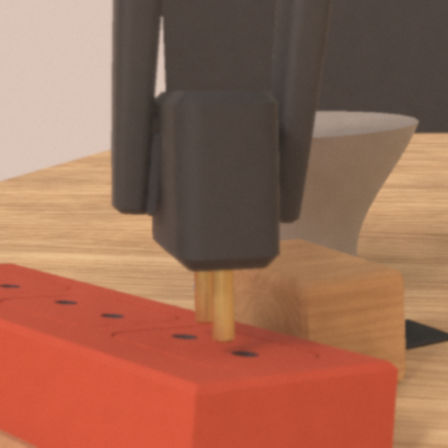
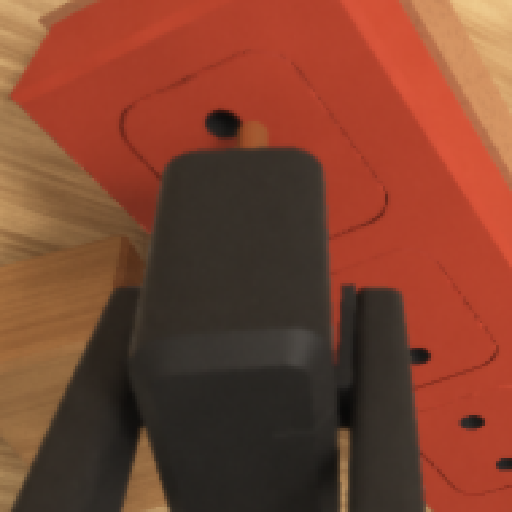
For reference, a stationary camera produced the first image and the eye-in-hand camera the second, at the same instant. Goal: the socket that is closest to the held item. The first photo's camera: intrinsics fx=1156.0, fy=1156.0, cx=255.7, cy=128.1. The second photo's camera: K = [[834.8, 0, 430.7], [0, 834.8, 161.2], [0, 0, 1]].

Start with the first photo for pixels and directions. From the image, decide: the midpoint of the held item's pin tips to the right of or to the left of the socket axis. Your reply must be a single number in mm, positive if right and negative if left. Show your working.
Tip at [214, 331], socket at [213, 345]
Gap along the axis ≈ 2.7 mm
Pushed straight in, it lands at [213, 344]
Its miss has a component of 0.8 px left
Scale that way ≈ 4.91 px/mm
Offset = 0.8 / 4.91 = 0.2 mm
Final answer: -0.2
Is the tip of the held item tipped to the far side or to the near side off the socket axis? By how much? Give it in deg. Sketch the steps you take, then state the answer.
If it were straight, the held item would be seen about 80° from end-on
It's seen about 78° from end-on
Its back end leans 80 - 78 = 2° to the near side, so its tip points to the far side
Final answer: far side, 2°
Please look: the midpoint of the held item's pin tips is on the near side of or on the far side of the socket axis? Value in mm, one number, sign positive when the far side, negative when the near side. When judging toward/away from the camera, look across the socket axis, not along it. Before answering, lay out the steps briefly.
The first photo: tip at [214, 331], socket at [213, 345]
The second photo: tip at [258, 180], socket at [259, 167]
Let g be the gap along the axis, d the offset away from the first photo's camera, and s the offset to the right in the first photo
s ≈ -0.2 mm
In the first photo it looks 2.7 mm out along the axis: 0.98 g + 0.18 d = 2.7
In the second photo it looks 2.0 mm out along the axis: 0.65 g + 0.76 d + 0.01 s = 2.0
Solving: g = 2.7 mm, d = 0.3 mm
Final answer: 0.3
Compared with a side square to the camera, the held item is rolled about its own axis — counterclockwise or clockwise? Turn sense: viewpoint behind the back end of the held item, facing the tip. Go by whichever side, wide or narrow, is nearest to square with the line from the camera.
counterclockwise
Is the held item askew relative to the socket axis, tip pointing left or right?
right
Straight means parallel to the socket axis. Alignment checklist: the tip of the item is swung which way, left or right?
right
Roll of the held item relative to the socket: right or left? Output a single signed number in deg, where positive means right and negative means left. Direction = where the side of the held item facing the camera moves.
-29
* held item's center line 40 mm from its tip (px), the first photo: [210, 135]
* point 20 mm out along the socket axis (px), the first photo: [221, 247]
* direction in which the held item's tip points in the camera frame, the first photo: [0.02, 1.00, 0.03]
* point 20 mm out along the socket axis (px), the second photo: [241, 260]
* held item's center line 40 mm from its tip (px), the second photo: [249, 399]
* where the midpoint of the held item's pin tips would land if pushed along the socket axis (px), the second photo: [260, 169]
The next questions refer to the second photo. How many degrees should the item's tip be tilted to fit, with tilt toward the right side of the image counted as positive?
5°
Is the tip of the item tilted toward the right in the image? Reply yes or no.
no
